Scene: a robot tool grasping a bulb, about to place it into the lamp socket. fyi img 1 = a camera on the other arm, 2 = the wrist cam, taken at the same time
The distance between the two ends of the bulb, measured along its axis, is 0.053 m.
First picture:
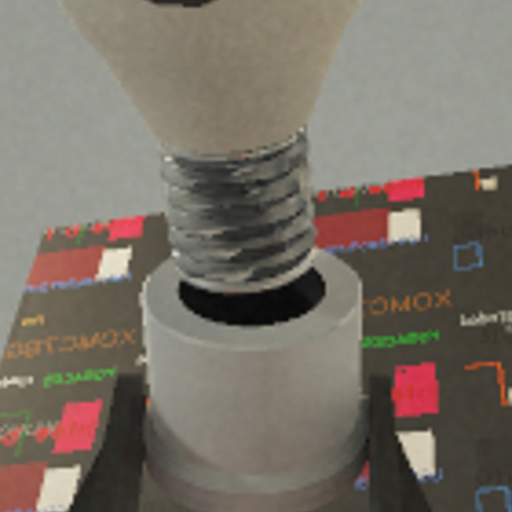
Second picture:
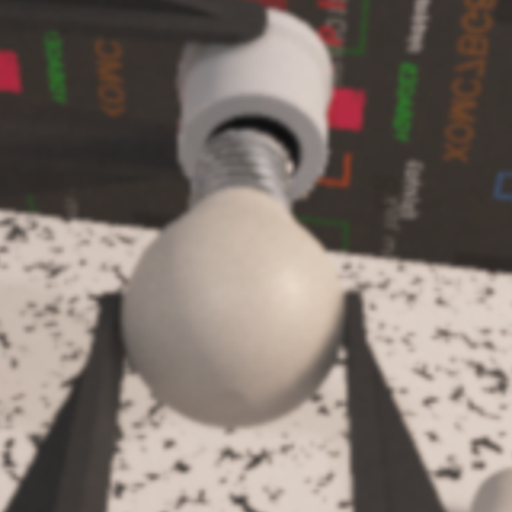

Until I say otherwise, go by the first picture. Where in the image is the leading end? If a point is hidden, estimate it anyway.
(245, 259)
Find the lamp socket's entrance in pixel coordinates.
(252, 287)
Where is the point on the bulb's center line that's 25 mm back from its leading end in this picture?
(222, 47)
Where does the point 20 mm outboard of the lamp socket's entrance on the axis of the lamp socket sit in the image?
(247, 128)
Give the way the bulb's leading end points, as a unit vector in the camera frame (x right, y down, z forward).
[0.06, 0.82, 0.57]
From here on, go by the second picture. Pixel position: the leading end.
(243, 168)
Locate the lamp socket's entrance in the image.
(253, 153)
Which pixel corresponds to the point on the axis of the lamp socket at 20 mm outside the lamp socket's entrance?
(251, 231)
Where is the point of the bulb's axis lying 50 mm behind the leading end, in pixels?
(230, 383)
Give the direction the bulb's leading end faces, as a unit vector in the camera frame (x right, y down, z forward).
[-0.01, -0.69, 0.73]
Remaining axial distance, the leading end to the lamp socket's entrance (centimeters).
0.46 cm
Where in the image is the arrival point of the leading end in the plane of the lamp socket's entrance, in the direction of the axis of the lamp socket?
(243, 151)
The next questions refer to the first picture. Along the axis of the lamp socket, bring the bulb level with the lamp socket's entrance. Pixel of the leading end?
(246, 294)
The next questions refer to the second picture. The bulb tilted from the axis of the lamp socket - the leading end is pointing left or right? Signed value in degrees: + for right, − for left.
1
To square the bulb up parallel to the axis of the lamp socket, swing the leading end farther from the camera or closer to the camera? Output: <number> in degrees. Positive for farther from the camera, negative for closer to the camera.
-4
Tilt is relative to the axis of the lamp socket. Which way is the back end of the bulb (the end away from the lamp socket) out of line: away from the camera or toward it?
Toward it
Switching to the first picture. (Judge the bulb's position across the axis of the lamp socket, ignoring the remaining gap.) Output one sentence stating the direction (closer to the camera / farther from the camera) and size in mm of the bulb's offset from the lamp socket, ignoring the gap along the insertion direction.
The bulb is 1.6 mm closer to the camera.
